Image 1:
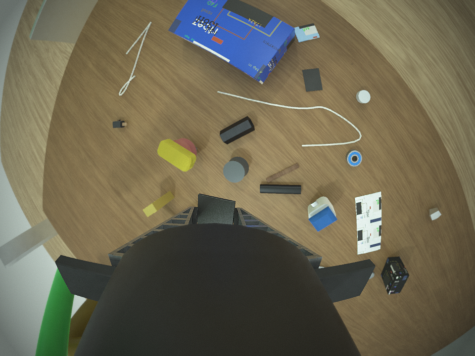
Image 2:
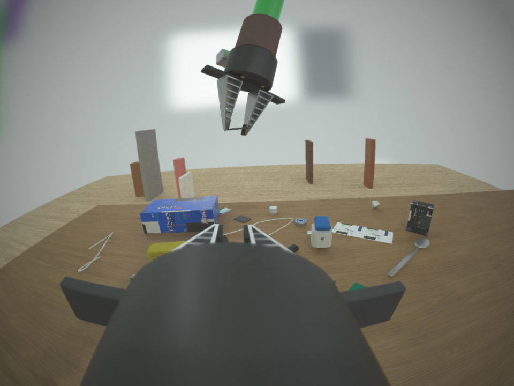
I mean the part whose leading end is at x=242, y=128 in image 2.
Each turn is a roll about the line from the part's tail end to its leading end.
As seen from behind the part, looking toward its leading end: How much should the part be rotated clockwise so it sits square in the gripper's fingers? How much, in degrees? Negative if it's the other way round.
-20
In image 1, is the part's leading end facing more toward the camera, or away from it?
away
